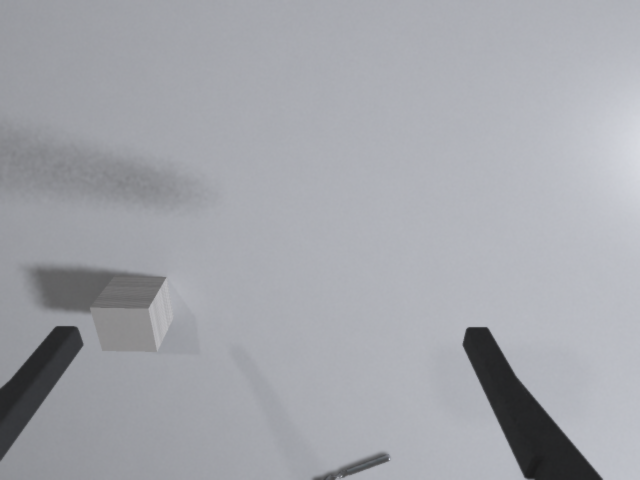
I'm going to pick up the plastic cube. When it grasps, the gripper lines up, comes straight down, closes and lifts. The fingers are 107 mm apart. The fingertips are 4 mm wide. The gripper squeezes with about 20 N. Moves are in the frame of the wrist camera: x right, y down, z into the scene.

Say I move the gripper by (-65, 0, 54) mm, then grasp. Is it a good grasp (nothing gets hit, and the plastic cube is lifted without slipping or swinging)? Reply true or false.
true

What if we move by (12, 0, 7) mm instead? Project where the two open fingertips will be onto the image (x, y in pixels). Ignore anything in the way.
(137, 329) and (494, 330)

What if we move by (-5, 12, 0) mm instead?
(64, 379) and (446, 378)

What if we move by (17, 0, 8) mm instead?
(154, 328) and (509, 329)
